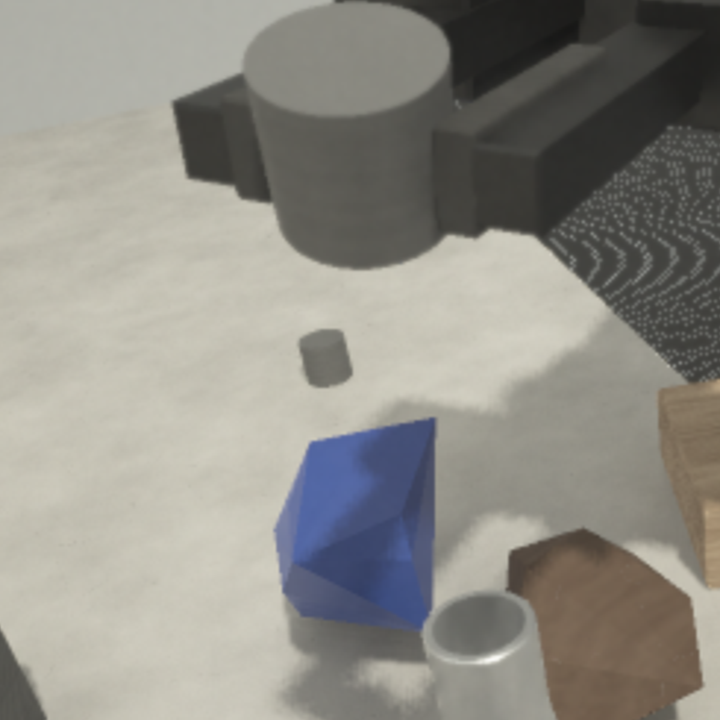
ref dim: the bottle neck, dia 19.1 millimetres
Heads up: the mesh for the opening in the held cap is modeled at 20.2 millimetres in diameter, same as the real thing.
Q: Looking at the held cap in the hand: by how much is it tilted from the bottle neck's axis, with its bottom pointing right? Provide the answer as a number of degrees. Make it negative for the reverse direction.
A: -3.6
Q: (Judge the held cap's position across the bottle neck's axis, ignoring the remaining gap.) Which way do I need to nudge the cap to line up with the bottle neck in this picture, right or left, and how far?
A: Right, 3.5 mm
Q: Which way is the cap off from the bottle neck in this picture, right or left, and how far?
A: Left, 3.5 mm
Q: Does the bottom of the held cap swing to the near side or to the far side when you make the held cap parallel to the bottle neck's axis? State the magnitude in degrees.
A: 21.1° to the near side
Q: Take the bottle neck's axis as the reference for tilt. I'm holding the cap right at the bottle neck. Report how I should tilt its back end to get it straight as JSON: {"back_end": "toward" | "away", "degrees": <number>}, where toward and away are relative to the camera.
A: {"back_end": "away", "degrees": 21.1}
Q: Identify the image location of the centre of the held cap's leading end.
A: [368, 210]
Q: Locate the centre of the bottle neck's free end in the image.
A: [478, 623]
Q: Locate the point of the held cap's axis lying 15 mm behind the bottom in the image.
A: [353, 106]
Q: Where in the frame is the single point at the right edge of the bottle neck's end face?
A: [534, 611]
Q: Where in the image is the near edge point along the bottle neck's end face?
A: [486, 660]
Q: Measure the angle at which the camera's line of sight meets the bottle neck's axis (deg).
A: 51.6
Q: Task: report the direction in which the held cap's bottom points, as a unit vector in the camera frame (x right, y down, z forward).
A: [0.00, 0.59, 0.81]
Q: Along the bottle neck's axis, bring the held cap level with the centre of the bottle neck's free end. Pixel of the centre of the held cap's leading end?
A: [458, 630]
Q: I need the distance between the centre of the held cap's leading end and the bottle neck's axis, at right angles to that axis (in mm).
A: 3.5
